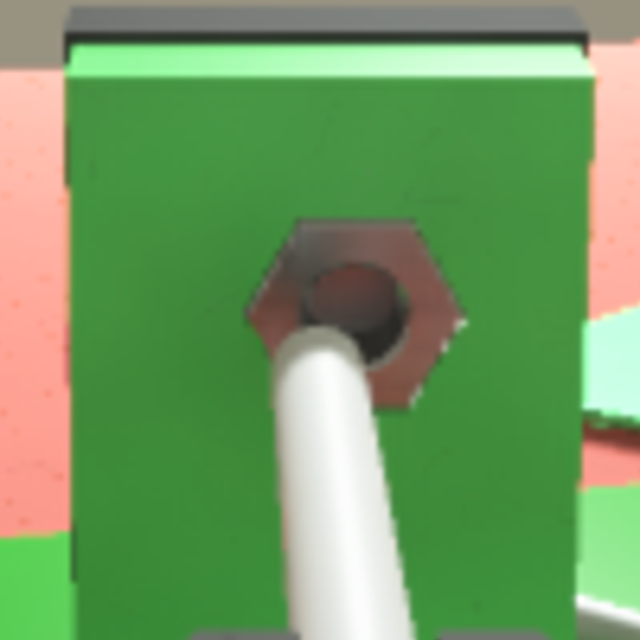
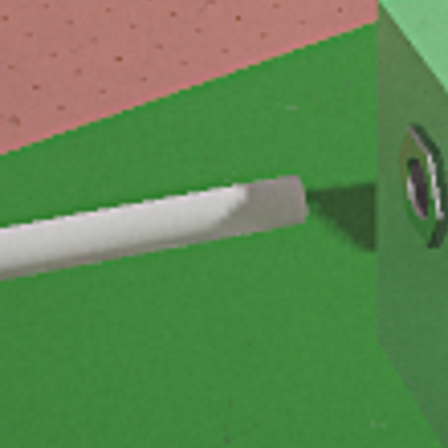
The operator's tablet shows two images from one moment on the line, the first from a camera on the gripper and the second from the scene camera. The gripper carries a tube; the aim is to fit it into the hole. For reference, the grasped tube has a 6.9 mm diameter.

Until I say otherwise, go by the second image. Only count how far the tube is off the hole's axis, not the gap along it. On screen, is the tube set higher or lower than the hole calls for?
higher
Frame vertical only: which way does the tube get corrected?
Toward the bottom
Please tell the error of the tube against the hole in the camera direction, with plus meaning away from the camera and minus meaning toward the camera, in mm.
+2.9 mm
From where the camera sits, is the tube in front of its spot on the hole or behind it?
behind
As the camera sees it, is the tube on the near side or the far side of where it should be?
the far side
